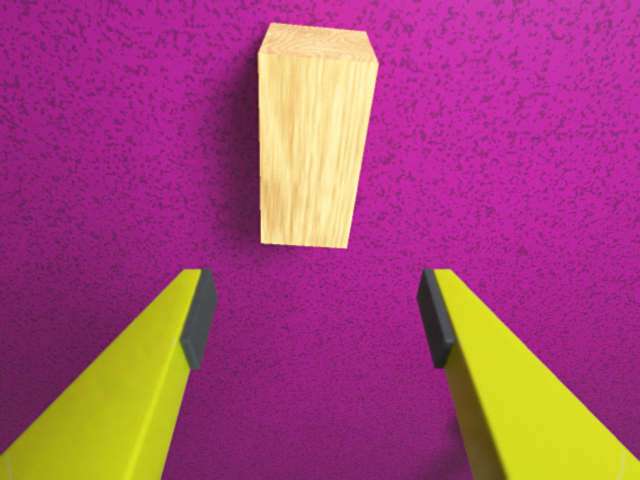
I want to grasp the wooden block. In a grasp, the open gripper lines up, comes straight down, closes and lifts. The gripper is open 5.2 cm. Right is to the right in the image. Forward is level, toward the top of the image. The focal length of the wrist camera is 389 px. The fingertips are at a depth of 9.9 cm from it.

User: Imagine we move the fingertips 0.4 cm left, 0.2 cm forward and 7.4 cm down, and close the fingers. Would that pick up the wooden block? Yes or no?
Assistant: Yes
